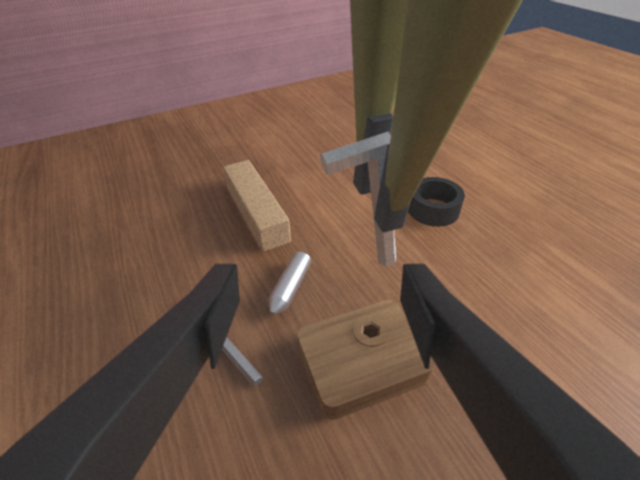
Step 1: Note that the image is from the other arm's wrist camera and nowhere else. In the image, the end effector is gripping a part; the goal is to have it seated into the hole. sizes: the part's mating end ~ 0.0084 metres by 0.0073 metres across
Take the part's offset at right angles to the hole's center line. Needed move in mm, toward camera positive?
2.6 mm

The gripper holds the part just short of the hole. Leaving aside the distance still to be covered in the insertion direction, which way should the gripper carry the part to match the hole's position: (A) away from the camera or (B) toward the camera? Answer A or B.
B

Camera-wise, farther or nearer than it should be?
Farther

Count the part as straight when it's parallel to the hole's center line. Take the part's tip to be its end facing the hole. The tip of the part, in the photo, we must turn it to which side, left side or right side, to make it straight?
left

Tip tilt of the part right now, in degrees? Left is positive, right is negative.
-8°

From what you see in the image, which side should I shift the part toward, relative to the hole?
The left

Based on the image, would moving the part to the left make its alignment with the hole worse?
No

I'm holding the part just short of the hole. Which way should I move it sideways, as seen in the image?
Left.
